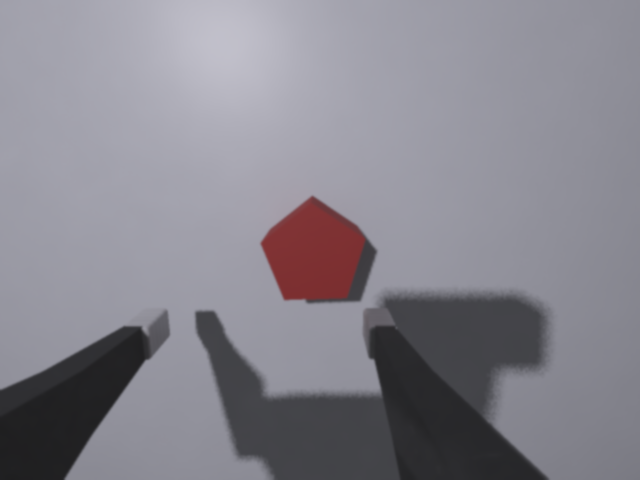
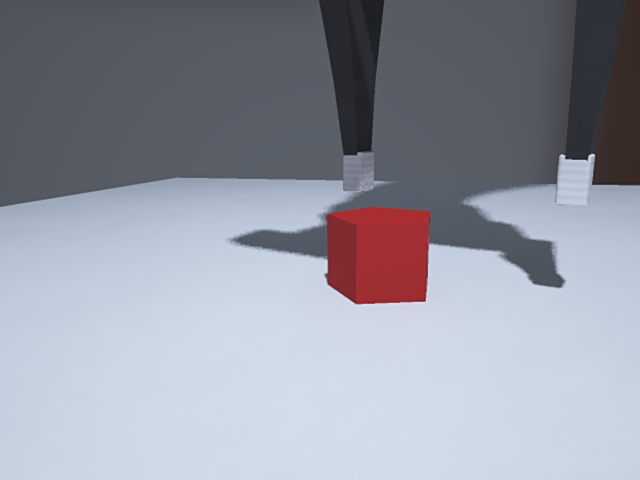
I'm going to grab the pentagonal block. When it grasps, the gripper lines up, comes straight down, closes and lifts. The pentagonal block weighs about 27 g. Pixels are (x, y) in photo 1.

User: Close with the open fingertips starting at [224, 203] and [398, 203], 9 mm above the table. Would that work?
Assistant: No.
